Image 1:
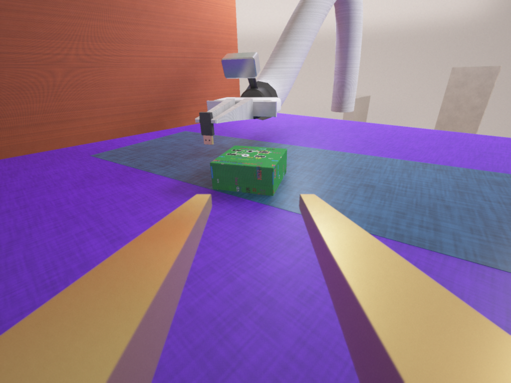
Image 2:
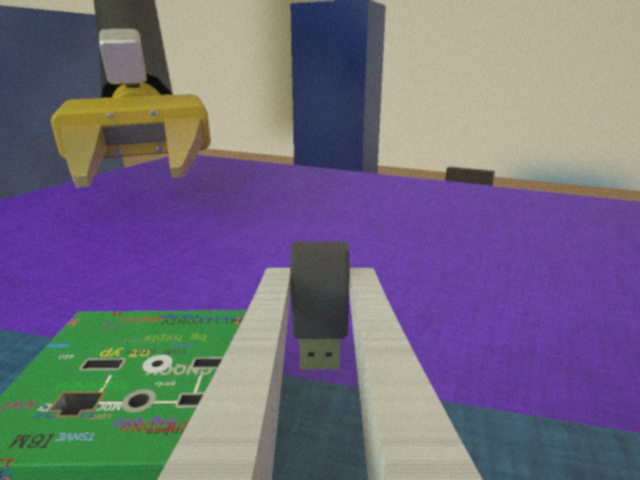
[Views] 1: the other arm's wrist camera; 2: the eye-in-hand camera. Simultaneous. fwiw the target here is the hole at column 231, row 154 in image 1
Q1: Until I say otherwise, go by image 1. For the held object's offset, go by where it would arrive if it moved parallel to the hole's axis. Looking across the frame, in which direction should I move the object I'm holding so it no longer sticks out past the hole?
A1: To the right.

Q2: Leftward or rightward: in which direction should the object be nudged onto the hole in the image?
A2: Rightward

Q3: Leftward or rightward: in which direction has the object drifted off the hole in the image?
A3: Leftward

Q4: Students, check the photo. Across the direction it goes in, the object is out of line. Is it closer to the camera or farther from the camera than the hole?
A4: Farther

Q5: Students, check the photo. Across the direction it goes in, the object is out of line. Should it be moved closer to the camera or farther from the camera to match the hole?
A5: Closer

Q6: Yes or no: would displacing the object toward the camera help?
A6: Yes
